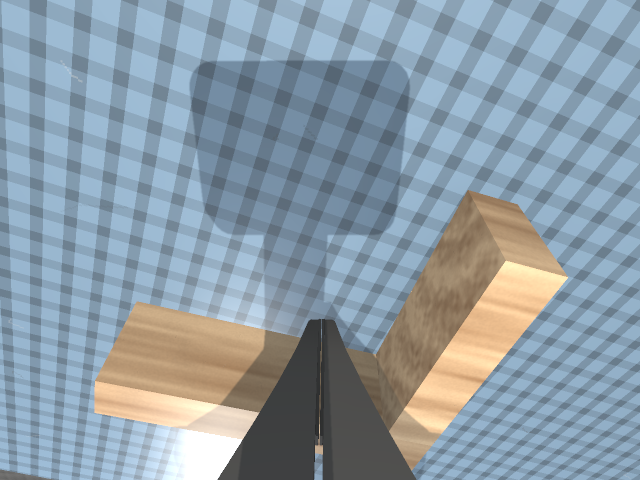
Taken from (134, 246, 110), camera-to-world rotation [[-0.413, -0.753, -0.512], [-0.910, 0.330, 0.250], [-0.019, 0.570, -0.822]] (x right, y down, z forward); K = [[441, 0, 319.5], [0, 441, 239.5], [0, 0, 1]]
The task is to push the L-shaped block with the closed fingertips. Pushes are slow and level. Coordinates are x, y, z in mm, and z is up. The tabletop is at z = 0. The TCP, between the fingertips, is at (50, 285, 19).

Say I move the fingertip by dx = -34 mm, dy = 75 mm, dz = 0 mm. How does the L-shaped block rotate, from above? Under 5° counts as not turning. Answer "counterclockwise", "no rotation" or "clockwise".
counterclockwise

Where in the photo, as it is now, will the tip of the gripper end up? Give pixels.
(173, 441)

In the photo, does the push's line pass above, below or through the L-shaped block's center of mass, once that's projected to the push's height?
Above it

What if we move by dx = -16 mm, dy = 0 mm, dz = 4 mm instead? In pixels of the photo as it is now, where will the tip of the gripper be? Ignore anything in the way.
(343, 366)
